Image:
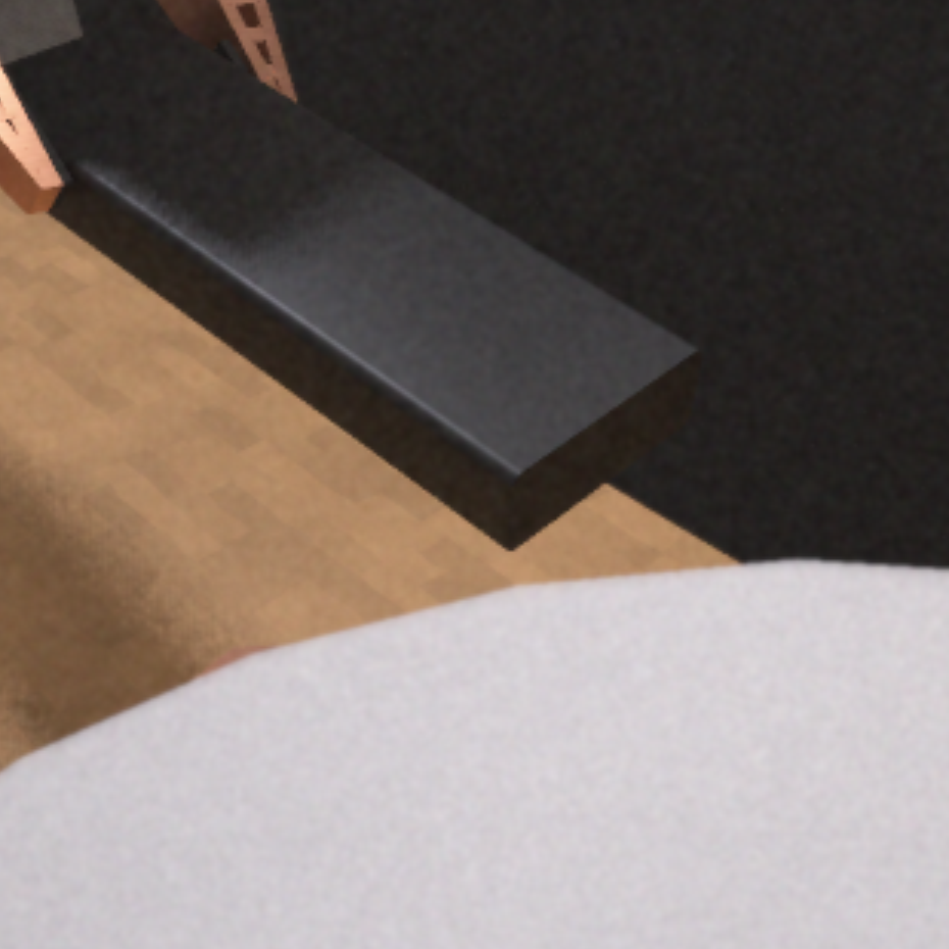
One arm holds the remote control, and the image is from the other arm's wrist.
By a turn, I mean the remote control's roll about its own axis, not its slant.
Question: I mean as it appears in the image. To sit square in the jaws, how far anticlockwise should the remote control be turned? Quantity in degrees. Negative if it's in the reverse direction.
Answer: -12
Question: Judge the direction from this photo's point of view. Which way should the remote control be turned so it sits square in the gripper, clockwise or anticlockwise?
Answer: clockwise
